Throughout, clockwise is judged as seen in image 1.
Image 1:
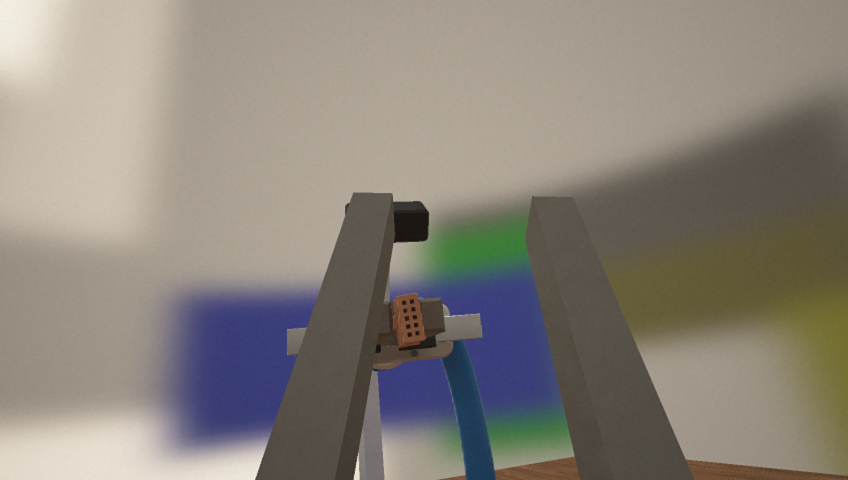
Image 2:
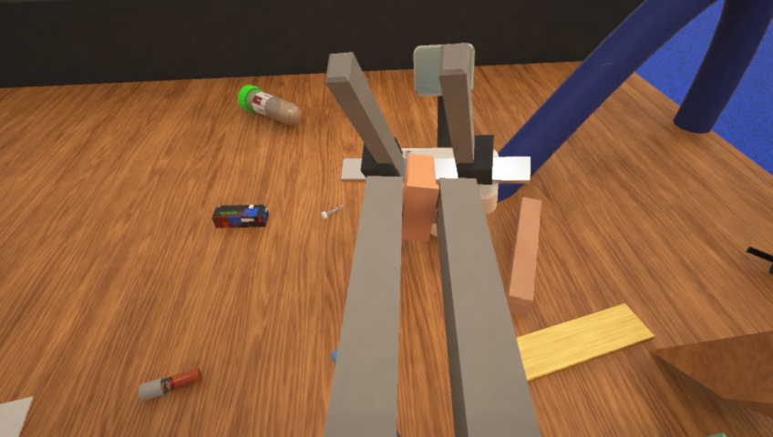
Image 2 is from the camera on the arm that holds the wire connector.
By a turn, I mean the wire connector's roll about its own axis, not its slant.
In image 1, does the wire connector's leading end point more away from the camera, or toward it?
Toward

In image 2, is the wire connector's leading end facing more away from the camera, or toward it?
Away

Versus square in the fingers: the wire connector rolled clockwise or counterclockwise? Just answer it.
Counterclockwise
